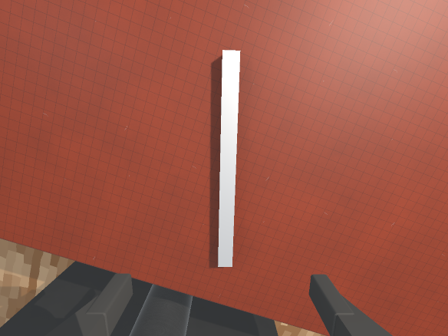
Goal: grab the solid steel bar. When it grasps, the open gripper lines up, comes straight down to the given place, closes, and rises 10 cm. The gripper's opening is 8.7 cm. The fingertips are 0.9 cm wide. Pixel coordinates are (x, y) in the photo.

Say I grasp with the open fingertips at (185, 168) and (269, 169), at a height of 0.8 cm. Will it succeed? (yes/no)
yes
